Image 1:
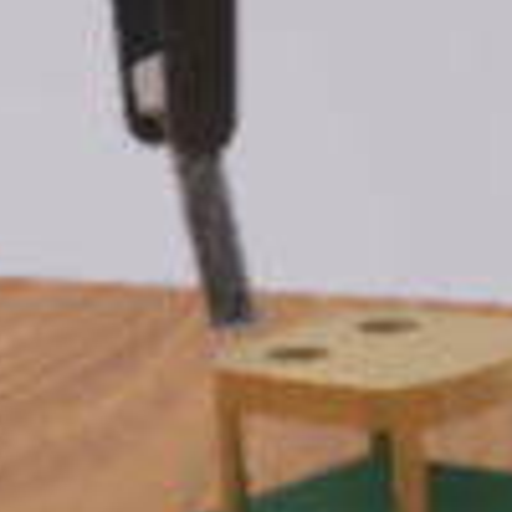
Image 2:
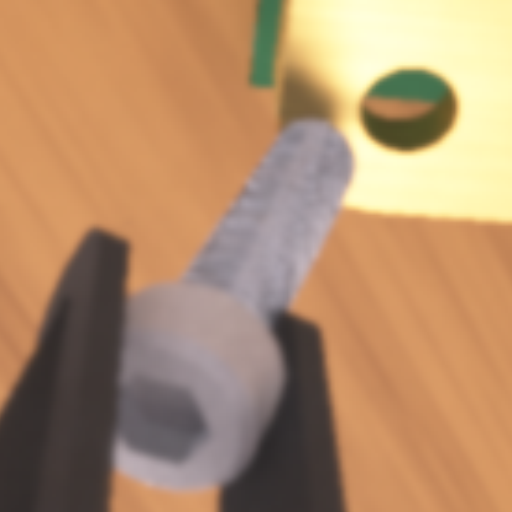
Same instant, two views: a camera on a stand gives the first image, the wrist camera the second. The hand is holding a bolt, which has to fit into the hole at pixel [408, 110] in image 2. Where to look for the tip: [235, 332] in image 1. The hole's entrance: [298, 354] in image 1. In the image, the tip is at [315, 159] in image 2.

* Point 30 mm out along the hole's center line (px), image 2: [442, 275]
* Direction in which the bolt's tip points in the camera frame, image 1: [0.21, 0.97, -0.09]
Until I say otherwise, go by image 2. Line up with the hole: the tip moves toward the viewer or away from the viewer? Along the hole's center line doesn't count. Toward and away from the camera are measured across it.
Toward
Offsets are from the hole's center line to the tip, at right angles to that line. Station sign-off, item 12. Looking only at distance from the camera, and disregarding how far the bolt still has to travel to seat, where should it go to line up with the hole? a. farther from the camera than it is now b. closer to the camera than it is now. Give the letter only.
b
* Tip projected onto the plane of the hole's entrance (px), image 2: [314, 140]
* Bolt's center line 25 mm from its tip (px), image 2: [251, 266]
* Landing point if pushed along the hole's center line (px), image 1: [237, 354]
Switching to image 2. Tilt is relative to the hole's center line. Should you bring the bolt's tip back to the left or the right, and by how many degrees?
The left, 15°
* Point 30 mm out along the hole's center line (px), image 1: [290, 187]
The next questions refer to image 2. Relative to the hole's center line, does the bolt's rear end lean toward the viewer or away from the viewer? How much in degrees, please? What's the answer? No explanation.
Toward, 11 degrees
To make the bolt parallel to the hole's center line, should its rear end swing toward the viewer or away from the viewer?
Away
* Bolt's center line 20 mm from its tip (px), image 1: [211, 223]
